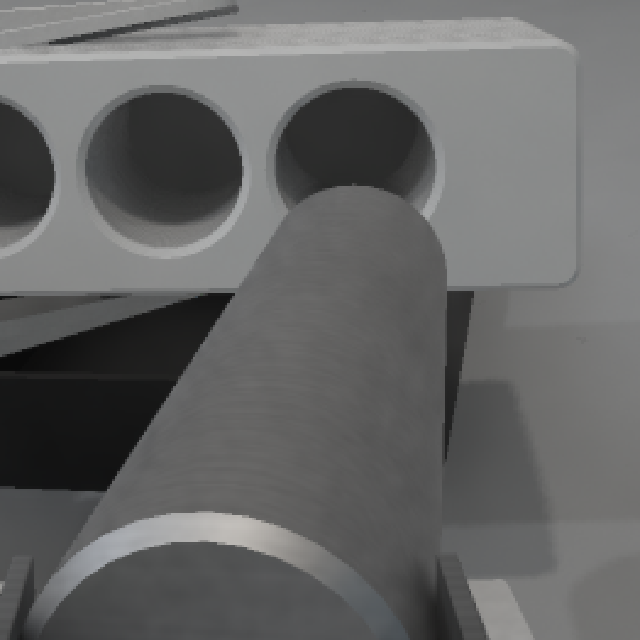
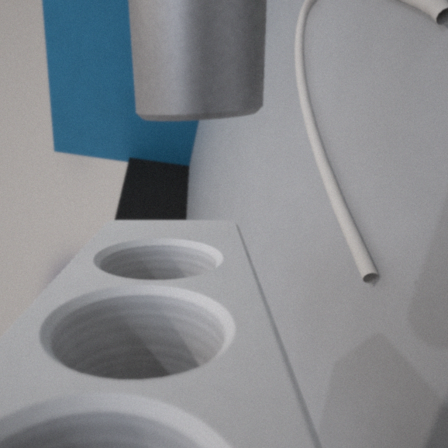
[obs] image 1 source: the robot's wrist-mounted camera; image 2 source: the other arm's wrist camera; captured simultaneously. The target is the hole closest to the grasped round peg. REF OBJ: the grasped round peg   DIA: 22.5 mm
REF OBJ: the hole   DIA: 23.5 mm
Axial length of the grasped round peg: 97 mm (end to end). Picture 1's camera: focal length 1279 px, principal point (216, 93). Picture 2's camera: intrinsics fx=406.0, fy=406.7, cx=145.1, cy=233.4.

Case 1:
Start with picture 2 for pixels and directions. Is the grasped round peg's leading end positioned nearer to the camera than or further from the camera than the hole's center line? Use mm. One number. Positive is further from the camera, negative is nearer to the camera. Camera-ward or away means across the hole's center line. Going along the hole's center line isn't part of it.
-1
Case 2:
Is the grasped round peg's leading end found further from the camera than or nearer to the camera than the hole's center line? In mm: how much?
1 mm nearer
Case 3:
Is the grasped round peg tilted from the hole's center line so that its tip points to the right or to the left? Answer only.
Right
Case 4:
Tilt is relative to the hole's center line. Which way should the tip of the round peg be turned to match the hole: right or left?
Left
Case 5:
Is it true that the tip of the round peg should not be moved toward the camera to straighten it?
No
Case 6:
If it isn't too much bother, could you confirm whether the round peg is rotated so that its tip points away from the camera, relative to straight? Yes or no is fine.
Yes
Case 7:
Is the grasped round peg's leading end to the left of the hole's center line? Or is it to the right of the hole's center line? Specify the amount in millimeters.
8 mm right
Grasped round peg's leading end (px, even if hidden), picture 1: (356, 271)
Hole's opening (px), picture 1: (355, 168)
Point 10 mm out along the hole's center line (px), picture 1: (356, 182)
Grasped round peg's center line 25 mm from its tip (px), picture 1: (338, 328)
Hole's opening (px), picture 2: (157, 256)
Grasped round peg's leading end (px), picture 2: (198, 114)
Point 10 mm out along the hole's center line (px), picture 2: (156, 207)
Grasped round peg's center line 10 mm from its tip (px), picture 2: (197, 54)
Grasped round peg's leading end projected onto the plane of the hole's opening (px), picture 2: (197, 257)
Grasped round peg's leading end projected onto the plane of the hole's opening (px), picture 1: (352, 222)
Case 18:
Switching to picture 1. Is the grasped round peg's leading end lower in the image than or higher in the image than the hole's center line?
Lower
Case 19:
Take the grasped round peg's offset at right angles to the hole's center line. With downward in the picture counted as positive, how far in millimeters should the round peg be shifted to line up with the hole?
-8 mm
